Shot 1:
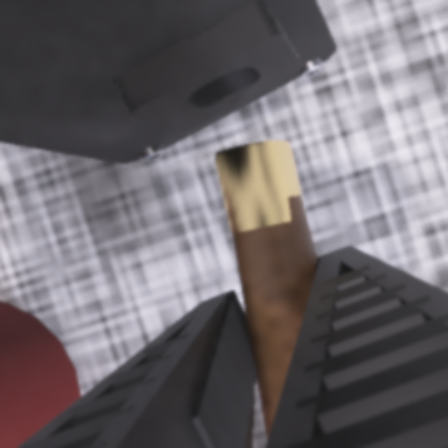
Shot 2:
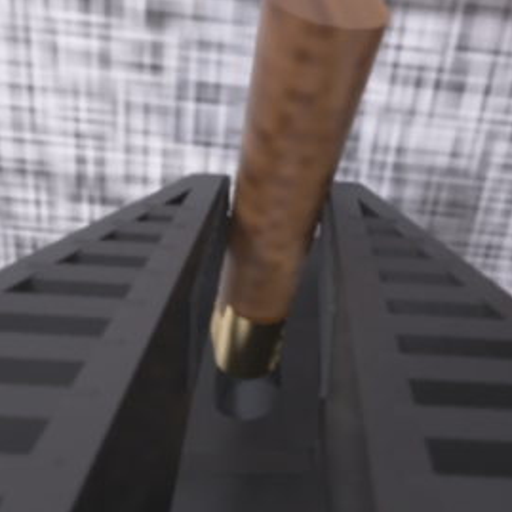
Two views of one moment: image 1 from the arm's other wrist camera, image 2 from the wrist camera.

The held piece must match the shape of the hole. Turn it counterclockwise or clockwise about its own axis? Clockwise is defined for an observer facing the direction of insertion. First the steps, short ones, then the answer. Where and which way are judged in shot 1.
Across its tip, its midline runs from (224, 154) to (280, 140)
Matched to the hole, that would run from (222, 154) to (282, 140)
So it's rolled about 12° counterclockwise
Answer: clockwise
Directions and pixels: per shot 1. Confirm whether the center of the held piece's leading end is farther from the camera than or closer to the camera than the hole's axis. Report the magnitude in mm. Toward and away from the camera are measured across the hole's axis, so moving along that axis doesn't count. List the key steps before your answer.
Shot 1: tip at (252, 147), hole at (224, 88)
Shot 2: tip at (242, 346), hole at (247, 381)
Let g be the gap along the axis, d the offset away from shot 1's camera, and s the offset to the right in shot 1
s ≈ -0.3 mm
In shot 1 it looks 8.0 mm out along the axis: 0.98 g + 0.22 d = 8.0
In shot 2 it looks 4.7 mm out along the axis: 0.7 g + 0.69 d + 0.2 s = 4.7
Solving: g = 8.6 mm, d = -1.8 mm
Answer: closer, 1.8 mm
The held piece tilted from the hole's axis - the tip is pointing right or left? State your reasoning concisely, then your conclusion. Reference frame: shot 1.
Tip at (252, 147)
20 mm back along its center line: (286, 301)
If it were straight, that would be at (324, 288)
The difference has a component of 40.3 px left
At about 7.91 px/mm, that's 40.3 / 7.91 = 5.1 mm
Its rear end leans asin(5.1 / 20) = 15° that way, so its tip points right
Answer: right
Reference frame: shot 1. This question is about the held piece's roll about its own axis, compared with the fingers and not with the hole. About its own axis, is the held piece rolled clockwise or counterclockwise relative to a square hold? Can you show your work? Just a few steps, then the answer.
Across its tip, its midline runs from (224, 154) to (280, 140)
Square in the fingers, that would run from (222, 154) to (282, 140)
So it's rolled about 12° counterclockwise
Answer: counterclockwise
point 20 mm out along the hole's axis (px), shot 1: (296, 227)
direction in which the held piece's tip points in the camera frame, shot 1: [-0.21, -0.98, -0.04]
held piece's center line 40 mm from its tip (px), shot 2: (305, 87)
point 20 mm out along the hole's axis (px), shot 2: (235, 271)
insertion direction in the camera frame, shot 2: [0.03, 0.84, 0.55]
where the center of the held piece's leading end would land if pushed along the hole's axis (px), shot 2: (247, 391)
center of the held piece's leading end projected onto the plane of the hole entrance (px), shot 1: (221, 87)
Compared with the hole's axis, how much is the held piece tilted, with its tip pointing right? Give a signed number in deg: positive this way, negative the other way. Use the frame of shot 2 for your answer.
-15
